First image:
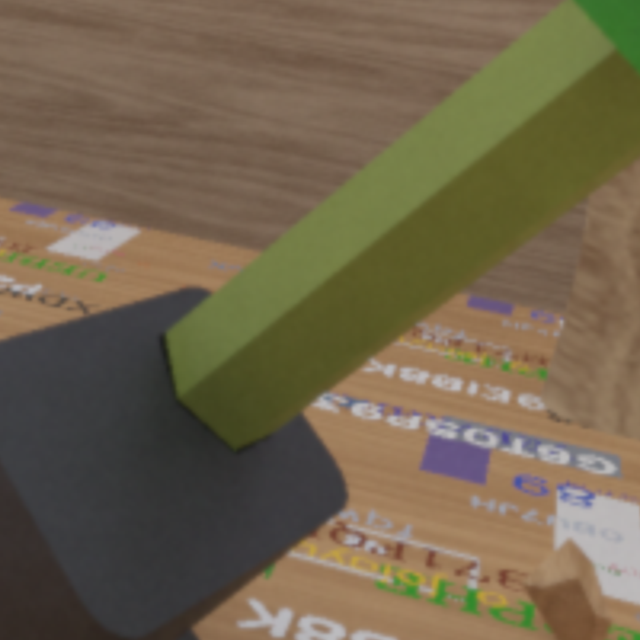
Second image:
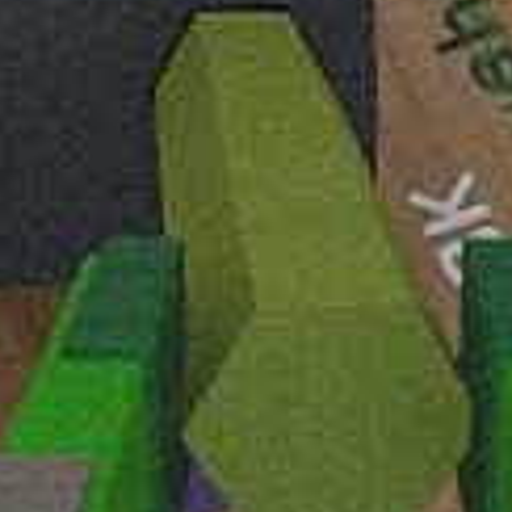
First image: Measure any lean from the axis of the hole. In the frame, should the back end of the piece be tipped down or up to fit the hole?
up
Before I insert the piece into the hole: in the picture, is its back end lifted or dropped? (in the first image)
Dropped
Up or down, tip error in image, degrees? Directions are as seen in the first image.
Up 2°
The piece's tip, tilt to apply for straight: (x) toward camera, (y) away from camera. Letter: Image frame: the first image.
x
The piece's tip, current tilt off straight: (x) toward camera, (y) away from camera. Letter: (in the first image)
y
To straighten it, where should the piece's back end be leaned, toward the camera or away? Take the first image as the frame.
It should be leaned away from the camera.
